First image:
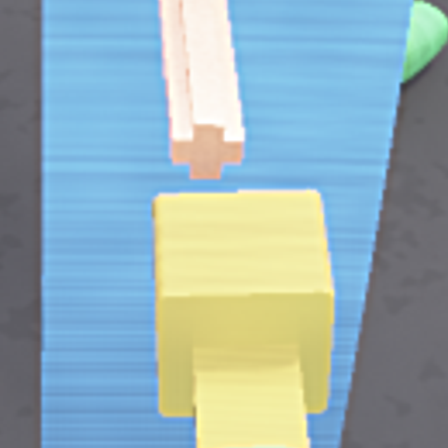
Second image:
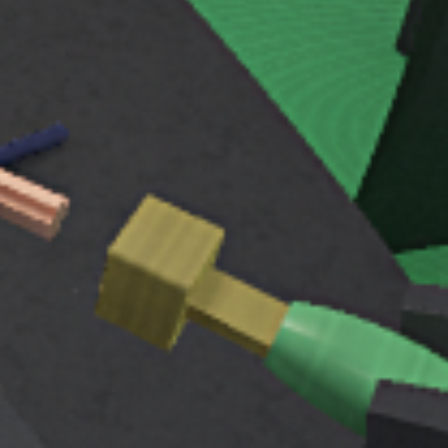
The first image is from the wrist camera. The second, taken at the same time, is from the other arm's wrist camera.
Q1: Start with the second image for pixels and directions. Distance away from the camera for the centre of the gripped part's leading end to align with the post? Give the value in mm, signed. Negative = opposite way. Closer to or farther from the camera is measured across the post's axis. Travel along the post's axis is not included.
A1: -4.0
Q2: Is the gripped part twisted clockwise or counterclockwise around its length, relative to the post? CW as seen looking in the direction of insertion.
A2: counterclockwise
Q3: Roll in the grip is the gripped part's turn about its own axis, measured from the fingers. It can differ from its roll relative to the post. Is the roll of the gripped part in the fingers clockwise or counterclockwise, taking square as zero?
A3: counterclockwise
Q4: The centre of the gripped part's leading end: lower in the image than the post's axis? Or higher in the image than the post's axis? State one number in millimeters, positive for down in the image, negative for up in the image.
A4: 1.0
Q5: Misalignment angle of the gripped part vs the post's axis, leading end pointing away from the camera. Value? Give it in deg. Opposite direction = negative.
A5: 1
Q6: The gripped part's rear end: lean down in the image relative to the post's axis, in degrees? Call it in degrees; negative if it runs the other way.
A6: 1
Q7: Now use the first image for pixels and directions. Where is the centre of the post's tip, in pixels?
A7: [207, 152]
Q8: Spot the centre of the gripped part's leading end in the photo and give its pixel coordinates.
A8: [235, 252]
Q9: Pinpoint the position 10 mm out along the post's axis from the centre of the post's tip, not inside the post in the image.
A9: [214, 214]
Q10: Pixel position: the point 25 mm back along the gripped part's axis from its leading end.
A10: [250, 433]
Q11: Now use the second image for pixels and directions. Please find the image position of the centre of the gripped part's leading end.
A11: [120, 254]
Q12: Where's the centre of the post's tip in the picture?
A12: [57, 219]
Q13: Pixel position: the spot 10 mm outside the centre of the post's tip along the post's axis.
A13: [108, 242]
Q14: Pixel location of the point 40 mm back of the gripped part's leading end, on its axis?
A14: [325, 356]
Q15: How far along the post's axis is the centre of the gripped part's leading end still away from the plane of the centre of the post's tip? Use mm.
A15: 12.0 mm
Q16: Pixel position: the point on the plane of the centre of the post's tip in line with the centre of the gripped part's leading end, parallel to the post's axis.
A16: [60, 226]
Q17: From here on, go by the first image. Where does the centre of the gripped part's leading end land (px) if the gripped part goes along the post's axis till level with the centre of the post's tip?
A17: [227, 177]
